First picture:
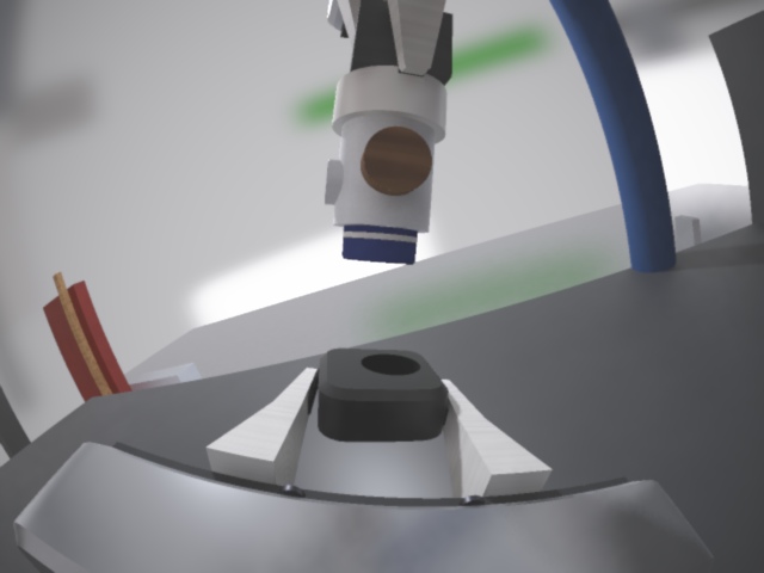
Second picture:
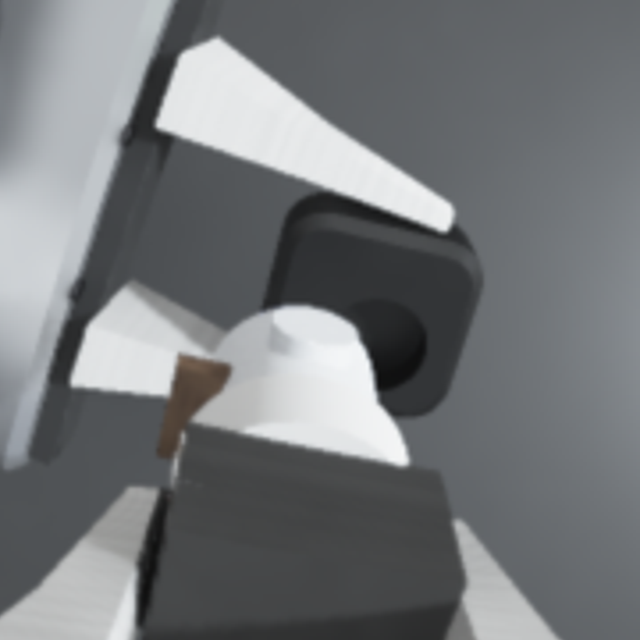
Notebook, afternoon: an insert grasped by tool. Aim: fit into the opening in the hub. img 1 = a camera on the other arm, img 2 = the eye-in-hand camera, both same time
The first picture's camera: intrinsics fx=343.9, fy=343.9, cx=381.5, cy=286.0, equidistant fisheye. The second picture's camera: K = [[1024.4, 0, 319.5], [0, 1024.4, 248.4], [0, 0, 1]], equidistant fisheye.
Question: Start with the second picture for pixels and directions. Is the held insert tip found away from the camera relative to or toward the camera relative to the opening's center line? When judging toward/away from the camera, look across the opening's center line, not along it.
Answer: toward

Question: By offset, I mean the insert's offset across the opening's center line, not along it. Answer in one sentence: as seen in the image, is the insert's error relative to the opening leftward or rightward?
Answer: Its error is leftward.

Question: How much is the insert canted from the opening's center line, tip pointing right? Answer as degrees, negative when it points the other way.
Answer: -1

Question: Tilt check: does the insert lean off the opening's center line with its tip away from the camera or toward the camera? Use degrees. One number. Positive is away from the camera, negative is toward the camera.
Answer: 0

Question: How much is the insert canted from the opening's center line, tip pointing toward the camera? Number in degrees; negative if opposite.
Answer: 0

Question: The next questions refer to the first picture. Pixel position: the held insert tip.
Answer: [378, 261]

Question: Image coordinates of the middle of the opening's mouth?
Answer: [390, 363]

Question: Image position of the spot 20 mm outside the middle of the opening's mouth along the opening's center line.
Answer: [396, 304]

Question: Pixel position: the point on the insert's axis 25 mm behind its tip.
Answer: [385, 165]

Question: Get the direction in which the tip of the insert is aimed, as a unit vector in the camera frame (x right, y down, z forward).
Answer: [-0.08, 0.99, 0.11]

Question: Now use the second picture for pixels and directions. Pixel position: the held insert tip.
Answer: [289, 359]

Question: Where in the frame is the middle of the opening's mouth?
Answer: [376, 346]

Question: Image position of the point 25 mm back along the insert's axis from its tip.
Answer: [290, 439]

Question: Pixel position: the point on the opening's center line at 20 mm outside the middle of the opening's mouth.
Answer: [382, 394]

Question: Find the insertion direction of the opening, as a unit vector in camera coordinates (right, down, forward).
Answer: [0.00, -0.33, 0.94]

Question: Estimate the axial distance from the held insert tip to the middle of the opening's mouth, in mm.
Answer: 34.5 mm

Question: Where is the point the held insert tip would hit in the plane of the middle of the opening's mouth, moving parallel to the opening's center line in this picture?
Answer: [293, 279]

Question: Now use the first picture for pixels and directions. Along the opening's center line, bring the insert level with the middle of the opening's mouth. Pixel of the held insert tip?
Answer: [368, 387]

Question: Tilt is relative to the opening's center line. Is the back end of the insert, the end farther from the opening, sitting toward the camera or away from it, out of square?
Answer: Away from it

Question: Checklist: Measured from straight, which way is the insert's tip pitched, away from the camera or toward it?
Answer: The tip is pitched 2° toward the camera.
